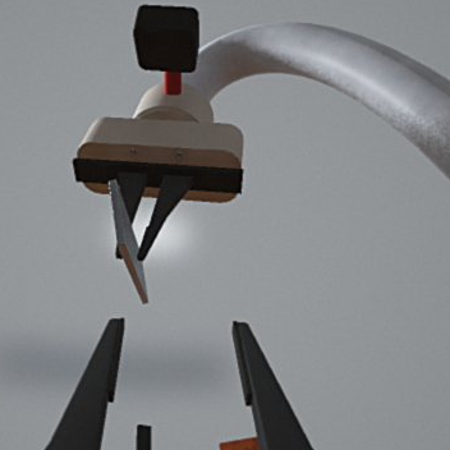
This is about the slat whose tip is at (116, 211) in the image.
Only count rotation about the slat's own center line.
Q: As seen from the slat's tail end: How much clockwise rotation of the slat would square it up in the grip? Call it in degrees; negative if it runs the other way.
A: -17.6

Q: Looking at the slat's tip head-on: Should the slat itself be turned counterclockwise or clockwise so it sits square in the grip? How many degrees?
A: clockwise, 17.6°
